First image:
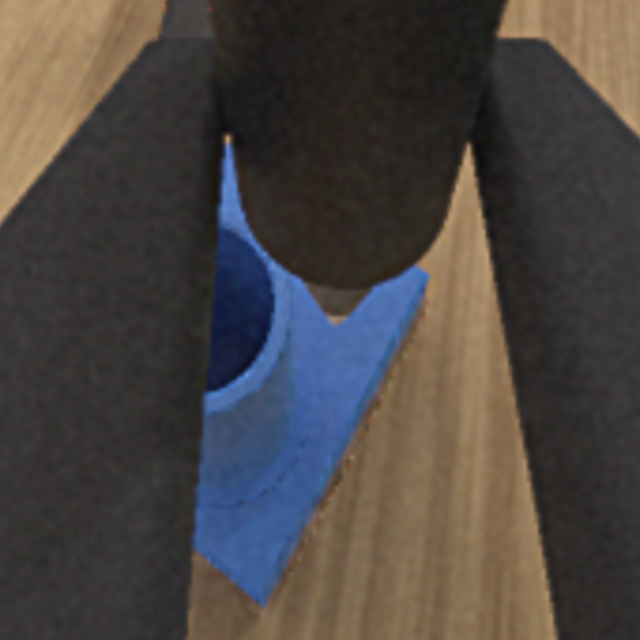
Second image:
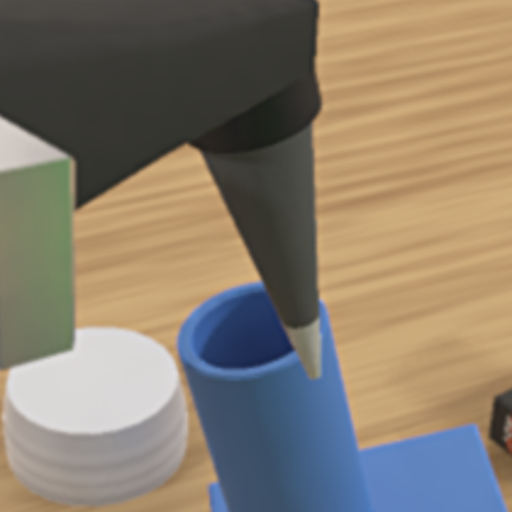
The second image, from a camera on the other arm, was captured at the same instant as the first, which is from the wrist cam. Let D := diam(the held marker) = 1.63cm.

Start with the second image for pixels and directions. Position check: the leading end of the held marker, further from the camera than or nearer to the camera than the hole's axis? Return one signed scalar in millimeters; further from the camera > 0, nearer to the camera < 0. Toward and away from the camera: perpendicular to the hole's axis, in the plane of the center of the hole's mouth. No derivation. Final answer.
-13.6

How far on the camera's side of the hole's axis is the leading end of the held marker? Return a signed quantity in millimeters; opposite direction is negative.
+13.6

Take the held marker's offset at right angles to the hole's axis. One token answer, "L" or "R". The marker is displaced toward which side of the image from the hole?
R

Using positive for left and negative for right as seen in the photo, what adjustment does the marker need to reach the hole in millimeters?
+6.5 mm
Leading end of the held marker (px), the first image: (336, 316)
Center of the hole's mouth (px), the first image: (194, 303)
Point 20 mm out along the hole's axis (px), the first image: (175, 239)
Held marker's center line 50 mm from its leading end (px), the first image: (347, 104)
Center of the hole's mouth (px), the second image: (251, 326)
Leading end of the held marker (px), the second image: (314, 374)
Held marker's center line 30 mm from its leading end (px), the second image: (265, 176)
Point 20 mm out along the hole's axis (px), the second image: (218, 204)
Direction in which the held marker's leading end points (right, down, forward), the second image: [0.22, 0.81, 0.55]
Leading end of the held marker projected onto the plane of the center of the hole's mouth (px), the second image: (314, 375)
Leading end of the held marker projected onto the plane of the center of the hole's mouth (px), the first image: (336, 317)

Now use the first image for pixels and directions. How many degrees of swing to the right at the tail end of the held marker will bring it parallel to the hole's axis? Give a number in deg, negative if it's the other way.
0
